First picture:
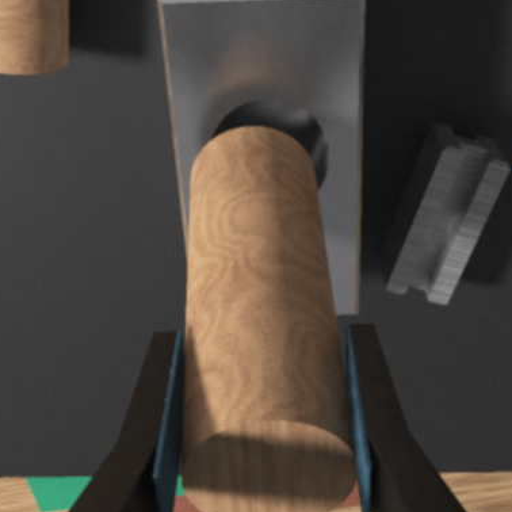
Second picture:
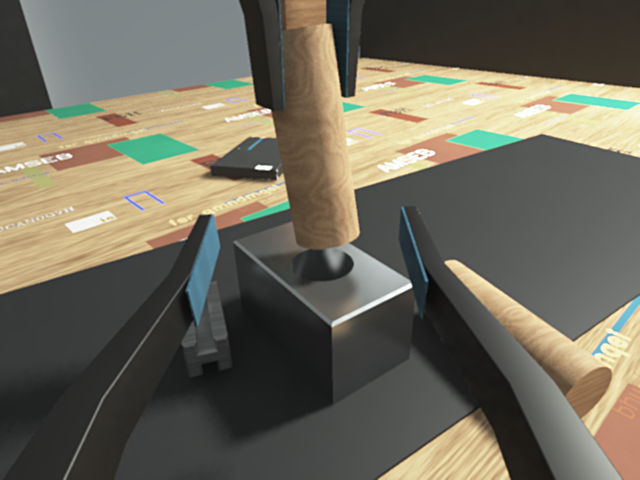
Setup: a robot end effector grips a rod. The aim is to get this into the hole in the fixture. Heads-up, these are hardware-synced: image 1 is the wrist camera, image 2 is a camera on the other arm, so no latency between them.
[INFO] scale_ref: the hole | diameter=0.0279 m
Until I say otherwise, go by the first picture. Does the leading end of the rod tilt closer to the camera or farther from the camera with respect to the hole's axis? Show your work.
If it were straight, the rod would be seen about 23° from end-on
It's seen about 33° from end-on
Its tail end leans 33 - 23 = 10° farther from the camera, so its leading end points closer to the camera
So: Closer

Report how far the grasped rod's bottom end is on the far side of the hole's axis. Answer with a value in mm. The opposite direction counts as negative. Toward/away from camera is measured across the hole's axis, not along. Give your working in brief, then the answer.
The first picture: leading end at (253, 182), hole at (269, 159)
The second picture: leading end at (327, 236), hole at (322, 263)
Let g be the gap along the axis, d the offset away from the first picture's camera, and s the offset to the right in the first picture
s ≈ -3.4 mm
In the first picture it looks 5.0 mm out along the axis: 0.37 g + 0.93 d + 0.02 s = 5.0
In the second picture it looks 11.7 mm out along the axis: 0.85 g + 0.45 d - 0.28 s = 11.7
Solving: g = 12.4 mm, d = 0.5 mm
So: 0.5

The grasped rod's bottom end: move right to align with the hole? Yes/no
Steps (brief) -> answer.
Leading end at (253, 182), hole at (269, 159)
Gap along the axis ≈ 12.4 mm
Pushed straight in, it lands at (254, 161)
Its miss has a component of 14.9 px left
Scale that way ≈ 4.34 px/mm
Offset = 14.9 / 4.34 = 3.4 mm
So: Yes
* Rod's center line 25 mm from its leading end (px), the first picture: (257, 253)
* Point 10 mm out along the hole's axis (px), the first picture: (269, 176)
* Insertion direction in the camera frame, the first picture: [-0.02, -0.59, 0.80]
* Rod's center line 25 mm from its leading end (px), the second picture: (318, 179)
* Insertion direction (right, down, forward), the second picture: [0.02, 0.87, 0.49]
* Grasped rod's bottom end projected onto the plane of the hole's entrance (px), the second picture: (328, 260)

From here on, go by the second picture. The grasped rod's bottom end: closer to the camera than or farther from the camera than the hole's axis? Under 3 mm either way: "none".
none

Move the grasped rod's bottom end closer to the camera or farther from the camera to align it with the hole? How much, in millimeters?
2.2 mm closer
